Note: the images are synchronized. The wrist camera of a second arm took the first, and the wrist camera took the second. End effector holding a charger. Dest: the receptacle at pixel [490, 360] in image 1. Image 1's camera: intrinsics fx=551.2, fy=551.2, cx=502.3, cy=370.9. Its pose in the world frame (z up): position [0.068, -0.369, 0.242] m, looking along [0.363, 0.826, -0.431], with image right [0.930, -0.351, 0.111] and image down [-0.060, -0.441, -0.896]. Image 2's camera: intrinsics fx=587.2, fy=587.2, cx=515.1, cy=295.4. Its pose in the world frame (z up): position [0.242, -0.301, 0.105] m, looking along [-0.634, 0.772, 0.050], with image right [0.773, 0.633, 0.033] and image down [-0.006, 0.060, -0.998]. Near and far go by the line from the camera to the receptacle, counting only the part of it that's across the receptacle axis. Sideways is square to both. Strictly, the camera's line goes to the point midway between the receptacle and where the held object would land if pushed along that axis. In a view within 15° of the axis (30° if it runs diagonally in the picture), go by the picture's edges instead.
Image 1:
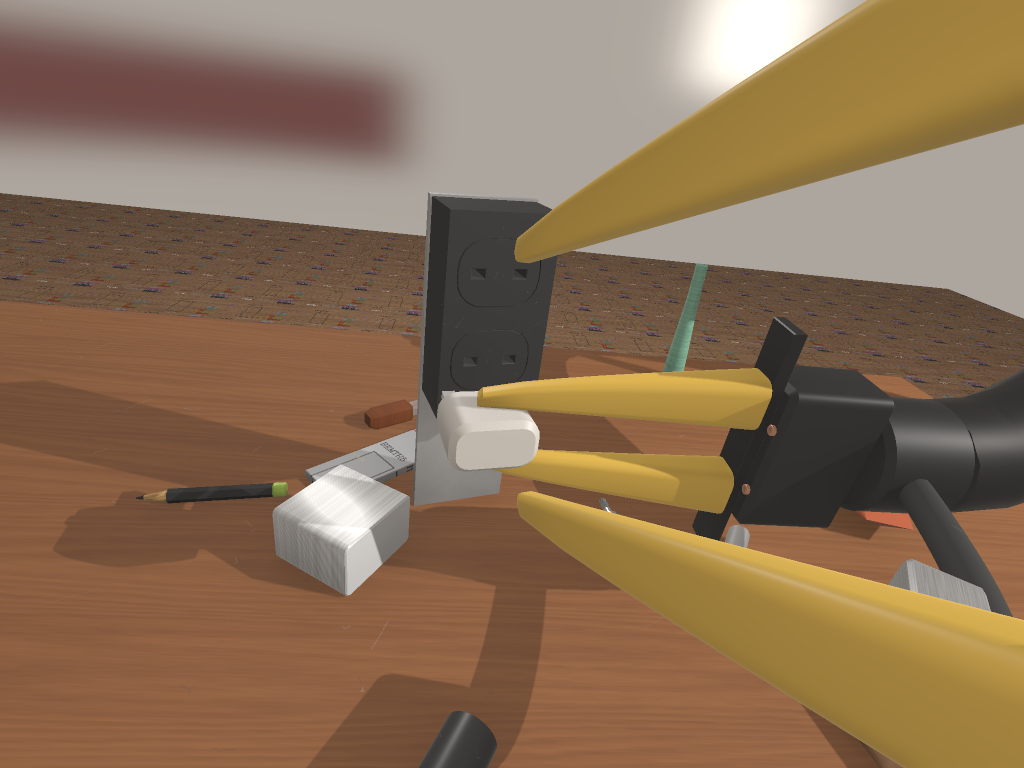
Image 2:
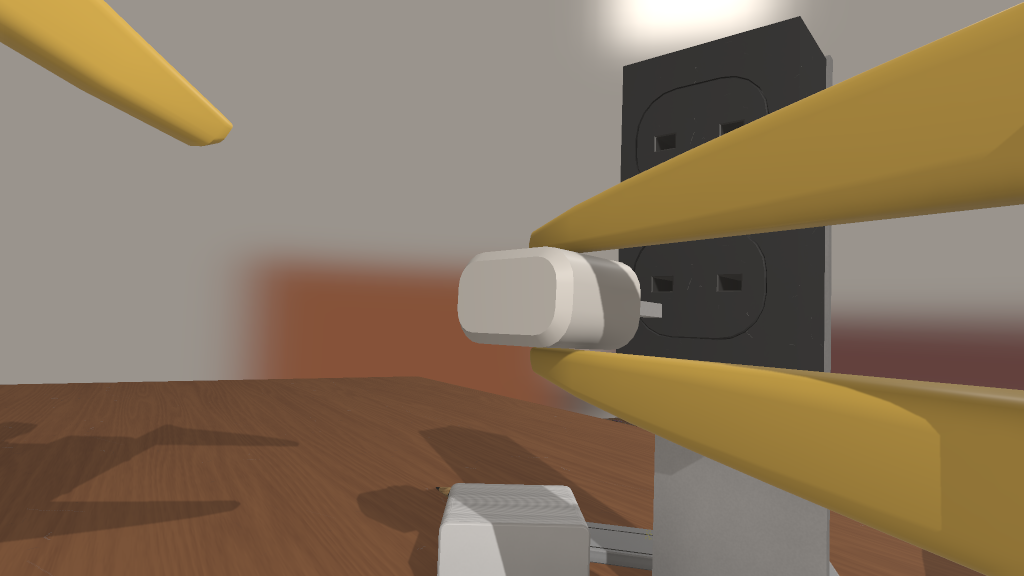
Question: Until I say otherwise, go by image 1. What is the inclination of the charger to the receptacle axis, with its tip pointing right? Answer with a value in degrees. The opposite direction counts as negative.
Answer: 3
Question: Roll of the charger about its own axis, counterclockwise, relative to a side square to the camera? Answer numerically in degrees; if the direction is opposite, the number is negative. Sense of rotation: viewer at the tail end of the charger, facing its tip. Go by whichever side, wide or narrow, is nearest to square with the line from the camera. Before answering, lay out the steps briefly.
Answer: Across its tip, its midline runs from (441, 394) to (496, 392)
Square to the camera, that would run from (443, 405) to (494, 381)
So it's rolled about 27° clockwise
Answer: -27
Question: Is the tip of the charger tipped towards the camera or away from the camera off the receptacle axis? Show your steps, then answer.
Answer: If it were straight, the charger would be seen about 34° from end-on
It's seen about 30° from end-on
Its tail end leans 34 - 30 = 4° towards the camera, so its tip points away from the camera
Answer: Away
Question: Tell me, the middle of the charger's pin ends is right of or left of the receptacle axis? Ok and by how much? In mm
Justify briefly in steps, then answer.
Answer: Tip at (469, 393), receptacle at (490, 360)
Gap along the axis ≈ 16.8 mm
Pushed straight in, it lands at (459, 378)
Its miss has a component of 35.1 px left
Scale that way ≈ 1.89 px/mm
Offset = 35.1 / 1.89 = 18.6 mm
Answer: Left, 18.6 mm
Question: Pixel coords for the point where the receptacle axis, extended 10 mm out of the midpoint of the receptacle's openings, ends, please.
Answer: (496, 368)
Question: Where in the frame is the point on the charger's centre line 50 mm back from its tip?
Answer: (494, 446)
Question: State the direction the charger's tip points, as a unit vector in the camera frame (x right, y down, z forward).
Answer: [-0.27, -0.42, 0.87]
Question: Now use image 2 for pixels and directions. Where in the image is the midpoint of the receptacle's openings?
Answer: (694, 283)
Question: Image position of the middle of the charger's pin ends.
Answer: (622, 310)
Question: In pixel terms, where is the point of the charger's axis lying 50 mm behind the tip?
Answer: (509, 297)
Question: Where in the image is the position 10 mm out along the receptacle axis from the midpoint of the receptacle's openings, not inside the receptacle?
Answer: (681, 281)
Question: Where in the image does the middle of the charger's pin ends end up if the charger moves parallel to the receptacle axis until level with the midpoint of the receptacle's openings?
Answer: (647, 312)
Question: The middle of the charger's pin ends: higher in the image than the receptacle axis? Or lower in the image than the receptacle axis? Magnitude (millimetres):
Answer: Lower, 11.4 mm
